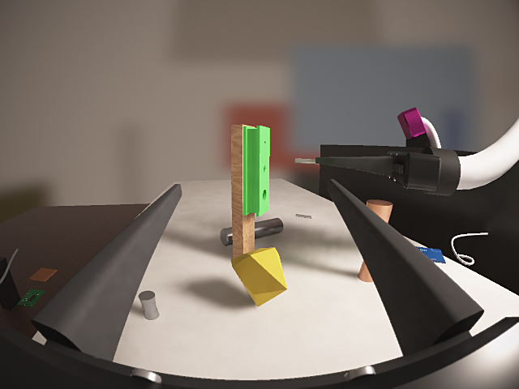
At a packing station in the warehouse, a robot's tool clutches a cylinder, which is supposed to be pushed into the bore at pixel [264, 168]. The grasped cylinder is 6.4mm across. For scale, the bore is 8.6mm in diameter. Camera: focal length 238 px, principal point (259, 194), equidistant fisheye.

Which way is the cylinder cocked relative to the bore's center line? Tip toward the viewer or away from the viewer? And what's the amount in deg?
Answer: Hard to tell from this view: somewhere between 15° toward and 18° away. A closer look or another angle would help.
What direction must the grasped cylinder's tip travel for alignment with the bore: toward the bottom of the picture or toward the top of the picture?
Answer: Down
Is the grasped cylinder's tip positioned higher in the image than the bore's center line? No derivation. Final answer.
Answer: Yes
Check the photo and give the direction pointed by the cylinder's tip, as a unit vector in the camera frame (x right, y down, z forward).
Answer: [-0.93, -0.08, 0.35]
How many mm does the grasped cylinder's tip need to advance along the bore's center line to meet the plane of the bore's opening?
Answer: 32 mm
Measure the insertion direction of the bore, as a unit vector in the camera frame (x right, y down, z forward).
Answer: [-0.93, -0.08, 0.35]
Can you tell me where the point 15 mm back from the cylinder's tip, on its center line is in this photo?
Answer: (305, 161)
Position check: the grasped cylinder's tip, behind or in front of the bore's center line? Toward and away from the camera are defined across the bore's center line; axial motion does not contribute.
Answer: Behind
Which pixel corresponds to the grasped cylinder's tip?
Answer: (295, 160)
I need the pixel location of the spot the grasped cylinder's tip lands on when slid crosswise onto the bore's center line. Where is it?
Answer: (289, 170)
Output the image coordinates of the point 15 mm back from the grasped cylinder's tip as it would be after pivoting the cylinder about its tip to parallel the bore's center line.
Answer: (305, 161)
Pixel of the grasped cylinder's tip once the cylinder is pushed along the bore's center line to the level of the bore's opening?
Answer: (273, 159)
